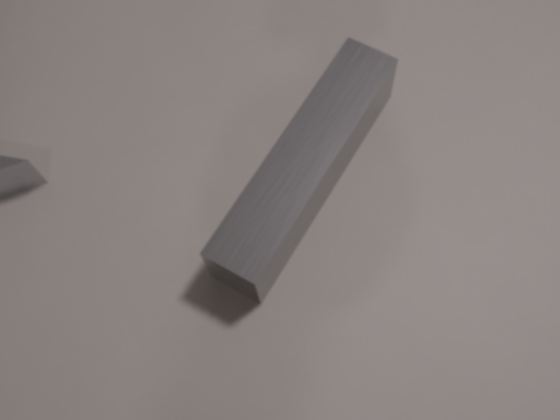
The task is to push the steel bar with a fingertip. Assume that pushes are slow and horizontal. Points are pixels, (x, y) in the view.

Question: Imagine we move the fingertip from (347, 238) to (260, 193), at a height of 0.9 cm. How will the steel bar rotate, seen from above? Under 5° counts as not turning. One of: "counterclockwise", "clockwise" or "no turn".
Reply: clockwise
